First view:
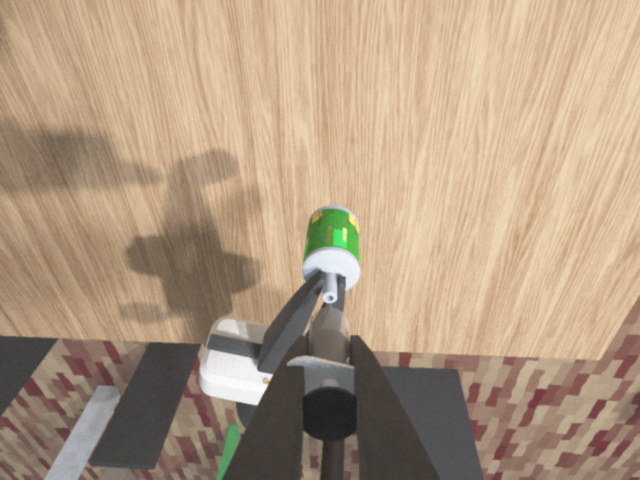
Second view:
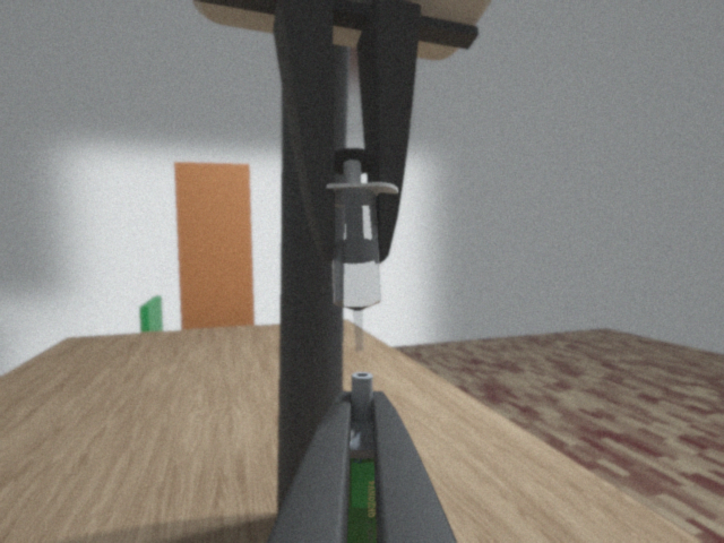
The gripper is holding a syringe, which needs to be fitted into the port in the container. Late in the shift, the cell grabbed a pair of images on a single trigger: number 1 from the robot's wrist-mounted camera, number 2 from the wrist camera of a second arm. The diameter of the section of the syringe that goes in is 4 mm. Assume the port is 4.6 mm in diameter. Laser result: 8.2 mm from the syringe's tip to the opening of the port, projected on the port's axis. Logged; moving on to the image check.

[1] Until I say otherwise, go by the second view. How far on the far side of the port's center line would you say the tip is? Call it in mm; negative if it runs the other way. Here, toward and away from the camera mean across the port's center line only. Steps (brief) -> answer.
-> The second view: tip at (359, 351), port at (362, 374)
The first view: tip at (328, 305), port at (329, 298)
Let g be the gap along the axis, d the offset away from the second view's camera, and s the offset to the right in the second view
s ≈ -0.9 mm
In the second view it looks 8.6 mm out along the axis: 0.96 g + 0.29 d = 8.6
In the first view it looks 3.8 mm out along the axis: 0.71 g - 0.69 d + 0.16 s = 3.8
Solving: g = 8.2 mm, d = 2.7 mm
So: +2.7
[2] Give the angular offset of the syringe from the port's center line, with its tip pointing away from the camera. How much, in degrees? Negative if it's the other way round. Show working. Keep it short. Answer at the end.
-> If it were straight, the syringe would be seen about 76° from end-on
It's seen about 94° from end-on
Its tail end leans 94 - 76 = 18° farther from the camera, so its tip points closer to the camera
So: -18
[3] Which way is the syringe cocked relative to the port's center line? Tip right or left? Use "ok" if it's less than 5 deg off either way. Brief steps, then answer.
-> Tip at (359, 351)
50 mm back along its center line: (354, 227)
If it were straight, that would be at (359, 219)
The difference has a component of 5.3 px left
At about 2.56 px/mm, that's 5.3 / 2.56 = 2.1 mm
Its tail end leans asin(2.1 / 50) = 2° that way, so its tip points right
So: ok
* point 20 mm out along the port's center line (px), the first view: (327, 326)
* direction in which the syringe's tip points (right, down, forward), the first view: [0.01, -0.32, 0.95]
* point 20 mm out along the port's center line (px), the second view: (362, 322)
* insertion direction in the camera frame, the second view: [0.00, 1.00, 0.07]
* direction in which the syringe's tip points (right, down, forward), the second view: [0.04, 0.97, -0.24]
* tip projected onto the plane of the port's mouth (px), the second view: (359, 372)
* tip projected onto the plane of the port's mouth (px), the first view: (329, 294)
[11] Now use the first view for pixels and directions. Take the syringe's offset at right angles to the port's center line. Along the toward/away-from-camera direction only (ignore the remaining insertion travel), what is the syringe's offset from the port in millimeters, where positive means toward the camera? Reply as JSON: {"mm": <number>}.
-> {"mm": 2.8}
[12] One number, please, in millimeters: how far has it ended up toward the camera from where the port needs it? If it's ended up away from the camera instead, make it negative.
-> +2.8 mm
